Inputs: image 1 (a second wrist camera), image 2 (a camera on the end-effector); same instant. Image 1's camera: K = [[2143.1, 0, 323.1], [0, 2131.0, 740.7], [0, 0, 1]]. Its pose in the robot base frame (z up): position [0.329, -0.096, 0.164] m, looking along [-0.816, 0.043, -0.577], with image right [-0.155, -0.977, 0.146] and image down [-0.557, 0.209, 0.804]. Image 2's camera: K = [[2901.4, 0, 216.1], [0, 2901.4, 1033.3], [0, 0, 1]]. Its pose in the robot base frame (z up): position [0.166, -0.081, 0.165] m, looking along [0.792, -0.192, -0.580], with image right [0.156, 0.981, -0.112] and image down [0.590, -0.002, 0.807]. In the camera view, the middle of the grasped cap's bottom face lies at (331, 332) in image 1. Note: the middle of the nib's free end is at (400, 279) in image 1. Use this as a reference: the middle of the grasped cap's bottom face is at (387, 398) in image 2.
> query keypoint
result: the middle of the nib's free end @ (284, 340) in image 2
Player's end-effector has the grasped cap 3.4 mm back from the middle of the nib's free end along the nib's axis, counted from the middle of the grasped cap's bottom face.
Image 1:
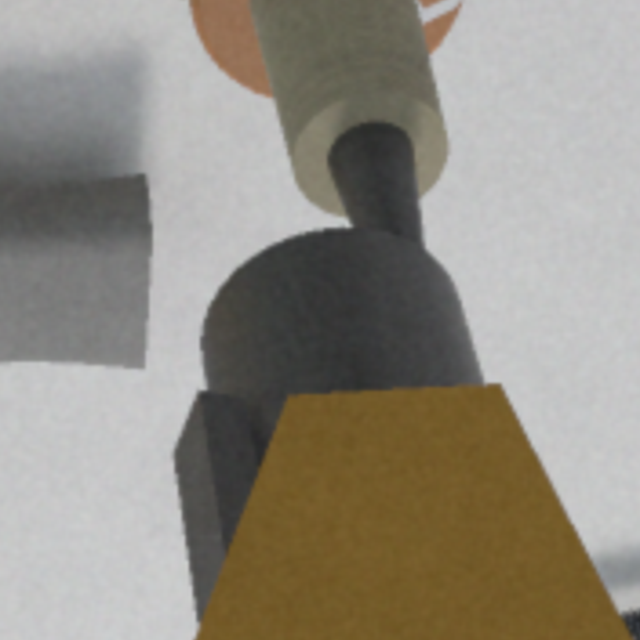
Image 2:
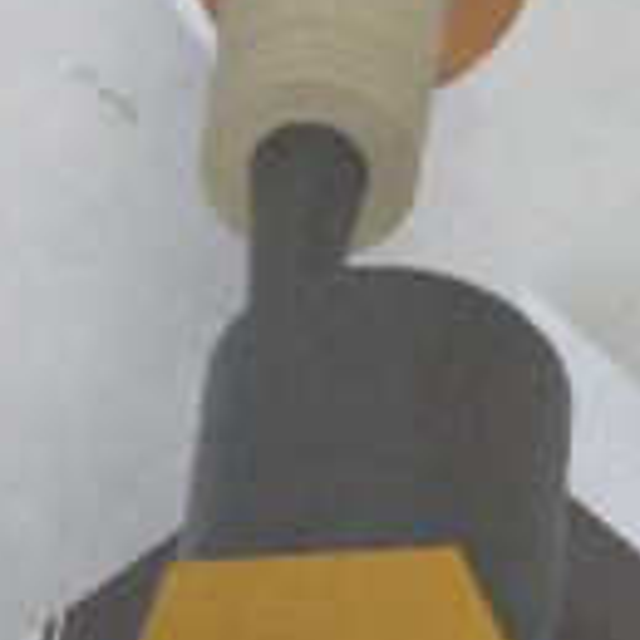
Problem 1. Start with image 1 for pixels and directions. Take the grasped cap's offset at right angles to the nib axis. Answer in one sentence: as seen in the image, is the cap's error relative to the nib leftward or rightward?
Its error is leftward.
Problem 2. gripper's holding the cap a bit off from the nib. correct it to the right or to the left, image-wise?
to the right
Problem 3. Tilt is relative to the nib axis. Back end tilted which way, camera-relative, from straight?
Toward the camera.
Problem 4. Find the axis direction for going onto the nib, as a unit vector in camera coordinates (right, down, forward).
[-0.15, -0.80, 0.58]
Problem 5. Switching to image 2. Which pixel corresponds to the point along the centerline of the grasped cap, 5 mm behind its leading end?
(378, 491)
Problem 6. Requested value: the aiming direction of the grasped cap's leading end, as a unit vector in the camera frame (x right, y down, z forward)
[0.11, -0.85, 0.52]
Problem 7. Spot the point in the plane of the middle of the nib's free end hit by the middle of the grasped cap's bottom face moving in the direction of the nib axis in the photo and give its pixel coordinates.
(394, 341)
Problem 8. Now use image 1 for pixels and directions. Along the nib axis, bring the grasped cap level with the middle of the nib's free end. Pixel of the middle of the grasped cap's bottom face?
(322, 291)
